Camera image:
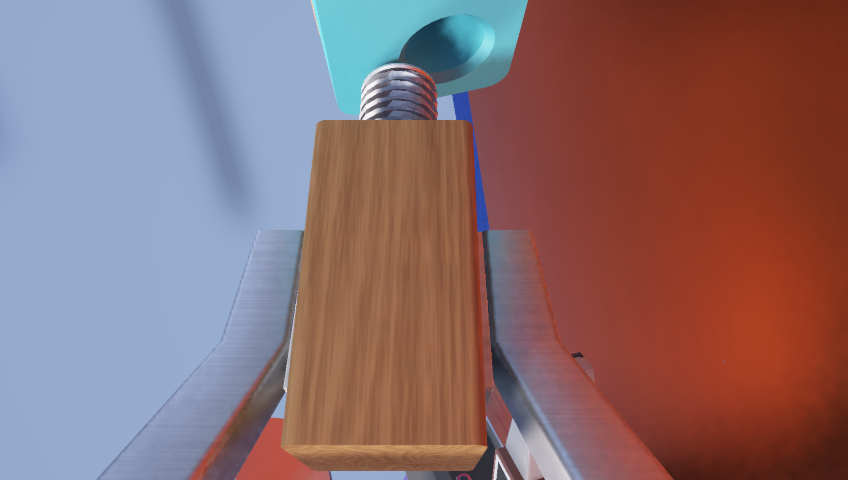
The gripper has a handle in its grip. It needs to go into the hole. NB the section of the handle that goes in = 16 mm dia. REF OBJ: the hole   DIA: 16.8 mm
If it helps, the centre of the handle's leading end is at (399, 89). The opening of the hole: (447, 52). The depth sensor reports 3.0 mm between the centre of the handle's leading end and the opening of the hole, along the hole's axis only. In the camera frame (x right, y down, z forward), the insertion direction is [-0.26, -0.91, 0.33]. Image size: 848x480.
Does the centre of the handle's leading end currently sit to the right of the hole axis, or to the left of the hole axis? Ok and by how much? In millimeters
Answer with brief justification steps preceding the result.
Tip at (399, 89), hole at (447, 52)
Gap along the axis ≈ 3.0 mm
Pushed straight in, it lands at (395, 78)
Its miss has a component of 56.7 px to the left
Scale that way ≈ 4.87 px/mm
Offset = 56.7 / 4.87 = 11.6 mm
So: left, 11.6 mm

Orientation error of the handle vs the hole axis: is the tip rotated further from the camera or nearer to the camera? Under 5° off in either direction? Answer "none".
further

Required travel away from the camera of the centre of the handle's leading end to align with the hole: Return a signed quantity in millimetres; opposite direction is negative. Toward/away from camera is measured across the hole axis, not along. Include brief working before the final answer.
Tip at (399, 89), hole at (447, 52)
Gap along the axis ≈ 3.0 mm
Pushed straight in, it lands at (395, 78)
Its miss has a component of 7.5 px further from the camera
Scale that way ≈ 2.99 px/mm
Offset = 7.5 / 2.99 = 2.5 mm
So: -2.5

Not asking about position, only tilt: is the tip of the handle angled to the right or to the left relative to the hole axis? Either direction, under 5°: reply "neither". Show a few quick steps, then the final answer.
Tip at (399, 89)
50 mm back along its center line: (393, 315)
If it were straight, that would be at (468, 320)
The difference has a component of 63.8 px to the left
At about 5.83 px/mm, that's 63.8 / 5.83 = 10.9 mm
Its back end leans asin(10.9 / 50) = 13° that way, so its tip points to the right
So: right

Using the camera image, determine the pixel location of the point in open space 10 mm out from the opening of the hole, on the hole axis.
(460, 92)
